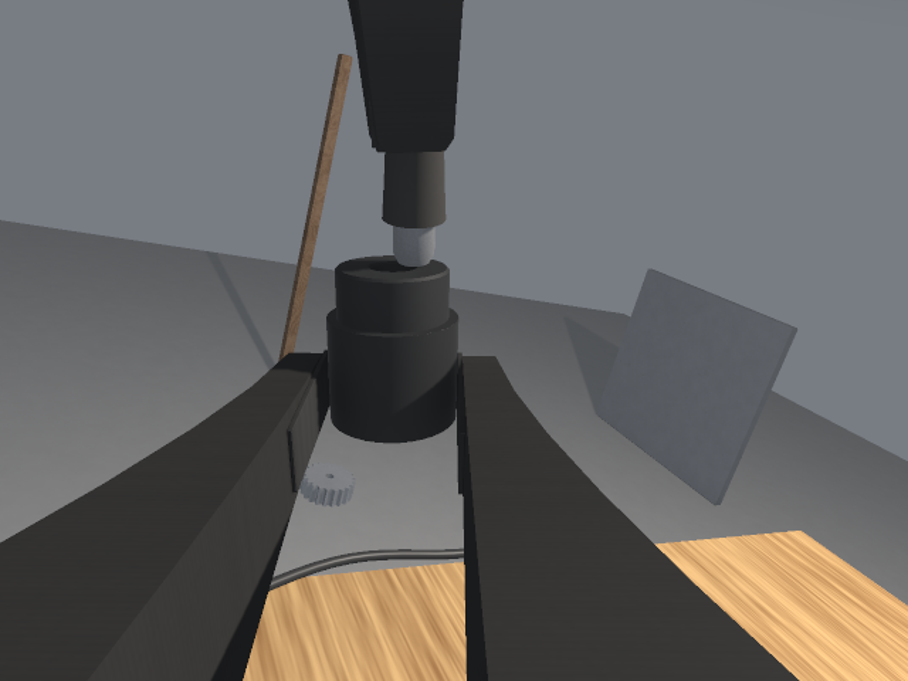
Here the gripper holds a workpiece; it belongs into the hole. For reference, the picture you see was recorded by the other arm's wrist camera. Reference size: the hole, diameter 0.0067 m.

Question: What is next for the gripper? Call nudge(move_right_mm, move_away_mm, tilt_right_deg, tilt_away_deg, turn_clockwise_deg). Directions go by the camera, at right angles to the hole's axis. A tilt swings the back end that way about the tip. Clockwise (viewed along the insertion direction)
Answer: nudge(-3.1, -1.6, 0, 10, 0)
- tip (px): (413, 260)
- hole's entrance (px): (392, 266)
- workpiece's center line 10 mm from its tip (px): (414, 195)
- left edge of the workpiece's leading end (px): (397, 260)
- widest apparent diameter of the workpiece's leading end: 32 px
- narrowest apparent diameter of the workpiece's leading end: 12 px
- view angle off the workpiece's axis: 68°
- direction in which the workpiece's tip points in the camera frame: [-0.04, 0.88, 0.48]
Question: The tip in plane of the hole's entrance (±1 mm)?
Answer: yes
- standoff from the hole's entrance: 0.6 mm
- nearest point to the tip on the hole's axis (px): (392, 262)
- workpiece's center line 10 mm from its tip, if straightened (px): (413, 192)
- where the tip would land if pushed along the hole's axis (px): (413, 264)
